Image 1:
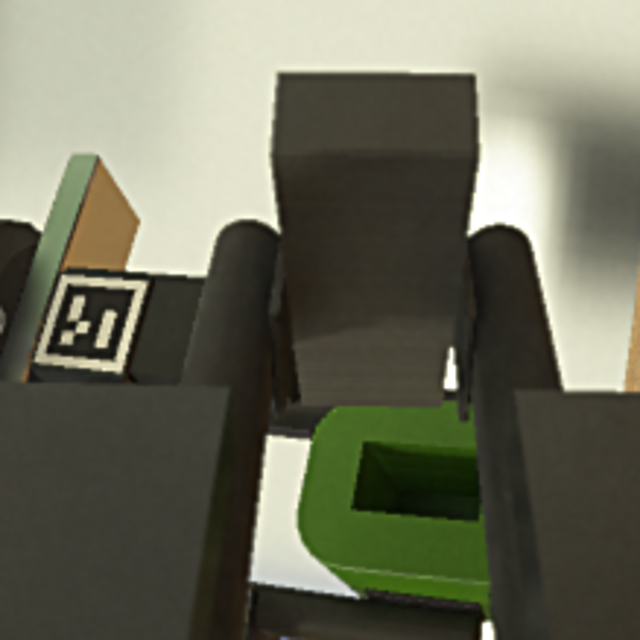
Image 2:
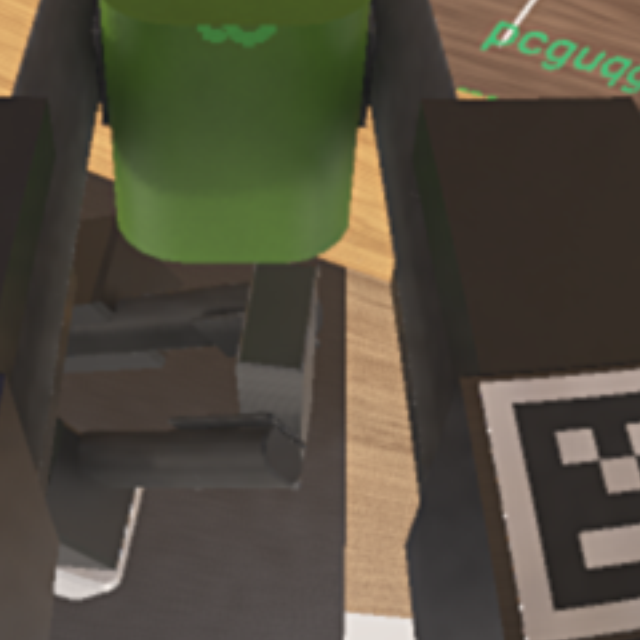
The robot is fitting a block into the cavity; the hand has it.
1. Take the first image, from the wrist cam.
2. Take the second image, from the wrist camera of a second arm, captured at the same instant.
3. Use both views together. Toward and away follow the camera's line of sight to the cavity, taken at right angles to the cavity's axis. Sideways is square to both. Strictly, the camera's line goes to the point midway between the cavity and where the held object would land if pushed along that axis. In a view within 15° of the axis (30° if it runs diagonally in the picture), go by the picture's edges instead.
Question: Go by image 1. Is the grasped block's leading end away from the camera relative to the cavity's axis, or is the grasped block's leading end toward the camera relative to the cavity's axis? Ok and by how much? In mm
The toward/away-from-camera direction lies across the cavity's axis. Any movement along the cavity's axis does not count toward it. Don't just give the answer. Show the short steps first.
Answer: Image 1: tip at [372, 374], cavity at [419, 480]
Image 2: tip at [278, 312], cavity at [240, 164]
Let g be the gap along the axis, d the offset away from image 1's camera, and s the offset to the right in image 1
s ≈ 1.8 mm
In image 1 it looks 12.4 mm out along the axis: 0.38 g + 0.93 d - 0.02 s = 12.4
In image 2 it looks 17.8 mm out along the axis: 0.78 g + 0.38 d - 0.49 s = 17.8
Solving: g = 21.8 mm, d = 4.5 mm
=> 4.5 mm away

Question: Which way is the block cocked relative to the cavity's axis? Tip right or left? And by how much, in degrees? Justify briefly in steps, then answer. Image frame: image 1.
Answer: Tip at [372, 374]
30 mm back along its center line: [374, 220]
If it were straight, that would be at [285, 227]
The difference has a component of 78.9 px right
At about 11.96 px/mm, that's 78.9 / 11.96 = 6.6 mm
Its tail end leans asin(6.6 / 30) = 13° that way, so its tip points left
=> 13 degrees left

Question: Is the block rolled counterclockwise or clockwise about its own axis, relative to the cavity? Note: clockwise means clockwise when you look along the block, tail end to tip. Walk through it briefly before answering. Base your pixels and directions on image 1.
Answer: Across its tip, its midline runs from [303, 373] to [440, 375]
Matched to the cavity, that would run from [304, 363] to [440, 385]
So it's rolled about 10° counterclockwise
=> Counterclockwise
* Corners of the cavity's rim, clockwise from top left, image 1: [363, 440], [489, 450], [478, 522], [350, 510]
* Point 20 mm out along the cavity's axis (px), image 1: [381, 421]
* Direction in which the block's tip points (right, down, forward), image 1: [-0.02, 0.48, 0.88]
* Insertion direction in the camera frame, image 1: [0.23, 0.46, 0.86]
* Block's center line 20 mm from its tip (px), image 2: [279, 381]
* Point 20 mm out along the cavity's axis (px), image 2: [239, 294]
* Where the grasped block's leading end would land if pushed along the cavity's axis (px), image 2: [285, 173]
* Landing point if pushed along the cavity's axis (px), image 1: [413, 444]

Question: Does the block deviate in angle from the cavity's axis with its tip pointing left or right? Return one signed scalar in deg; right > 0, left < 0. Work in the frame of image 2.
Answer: -2

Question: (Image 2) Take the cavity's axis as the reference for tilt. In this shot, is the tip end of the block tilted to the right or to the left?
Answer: It's tilted to the left.
